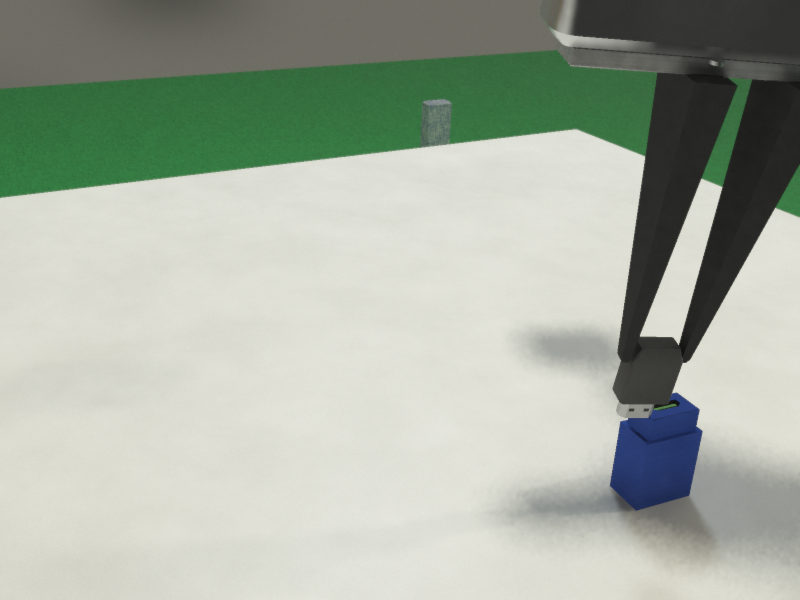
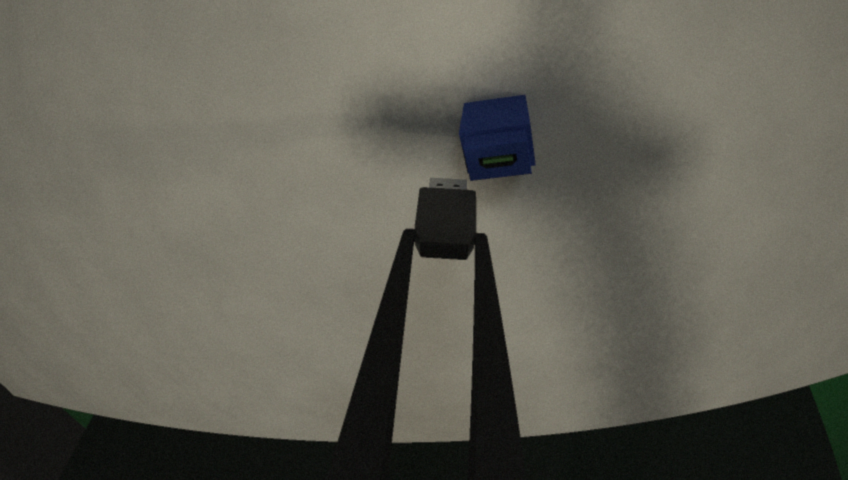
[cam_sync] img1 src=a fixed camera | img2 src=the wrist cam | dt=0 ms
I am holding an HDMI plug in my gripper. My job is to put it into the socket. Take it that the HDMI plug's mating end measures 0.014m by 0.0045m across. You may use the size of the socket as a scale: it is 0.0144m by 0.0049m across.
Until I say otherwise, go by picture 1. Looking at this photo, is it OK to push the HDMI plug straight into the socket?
No. Swing the HDMI plug's tail end 7° left and 5° to the far side, pivoting on its tip. Turn it 15° counterclockwise, as seen from its tail end. Shift the HDMI plug 11 mm right and 17 mm to the far side. Then slide it straight in.

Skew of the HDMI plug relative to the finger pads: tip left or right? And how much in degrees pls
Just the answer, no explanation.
0°
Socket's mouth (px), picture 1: [665, 405]
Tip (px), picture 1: [634, 414]
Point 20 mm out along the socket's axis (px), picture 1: [673, 362]
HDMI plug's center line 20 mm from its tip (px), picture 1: [647, 374]
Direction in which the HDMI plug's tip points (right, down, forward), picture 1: [-0.13, 0.84, 0.53]
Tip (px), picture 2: [448, 182]
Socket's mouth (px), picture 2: [498, 161]
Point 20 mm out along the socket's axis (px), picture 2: [498, 189]
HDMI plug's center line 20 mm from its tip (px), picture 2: [446, 219]
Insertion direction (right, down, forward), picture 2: [0.14, -0.62, 0.77]
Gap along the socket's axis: 3 mm
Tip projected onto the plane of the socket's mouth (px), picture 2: [448, 178]
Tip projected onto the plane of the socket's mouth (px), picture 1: [633, 420]

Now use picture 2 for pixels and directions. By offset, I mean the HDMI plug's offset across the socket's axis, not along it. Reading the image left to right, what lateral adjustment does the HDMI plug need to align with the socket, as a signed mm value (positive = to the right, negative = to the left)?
+18 mm

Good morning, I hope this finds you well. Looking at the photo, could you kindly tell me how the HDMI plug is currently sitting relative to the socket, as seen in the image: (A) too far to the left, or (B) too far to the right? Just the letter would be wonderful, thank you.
A
